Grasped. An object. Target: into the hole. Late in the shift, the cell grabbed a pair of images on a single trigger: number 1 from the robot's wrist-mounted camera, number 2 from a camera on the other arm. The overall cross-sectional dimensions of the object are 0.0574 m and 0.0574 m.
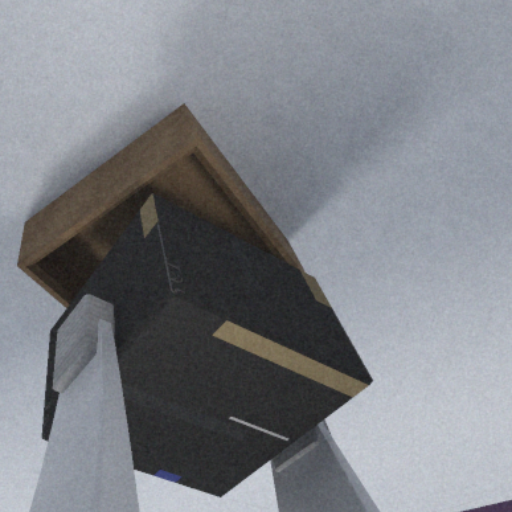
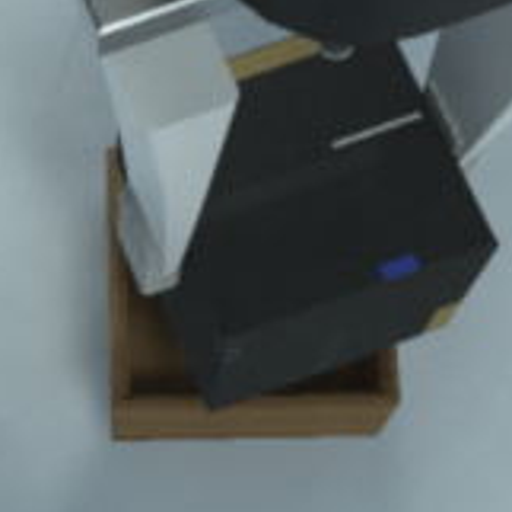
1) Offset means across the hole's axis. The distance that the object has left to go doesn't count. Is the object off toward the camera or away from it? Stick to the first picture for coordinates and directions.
away

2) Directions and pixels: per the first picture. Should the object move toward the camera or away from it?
toward

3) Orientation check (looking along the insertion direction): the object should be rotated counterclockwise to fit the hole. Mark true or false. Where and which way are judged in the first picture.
False

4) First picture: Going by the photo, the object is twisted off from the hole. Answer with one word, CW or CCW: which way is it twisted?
CCW

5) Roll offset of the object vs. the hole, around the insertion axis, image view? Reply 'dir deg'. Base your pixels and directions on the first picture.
ccw 20

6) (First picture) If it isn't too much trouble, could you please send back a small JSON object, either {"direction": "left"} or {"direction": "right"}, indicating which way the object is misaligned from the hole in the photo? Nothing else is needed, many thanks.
{"direction": "right"}

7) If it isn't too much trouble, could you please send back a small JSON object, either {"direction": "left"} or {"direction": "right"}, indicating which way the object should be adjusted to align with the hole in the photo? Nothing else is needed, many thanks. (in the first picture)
{"direction": "left"}

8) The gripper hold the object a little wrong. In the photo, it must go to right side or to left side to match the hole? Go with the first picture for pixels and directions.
Left side
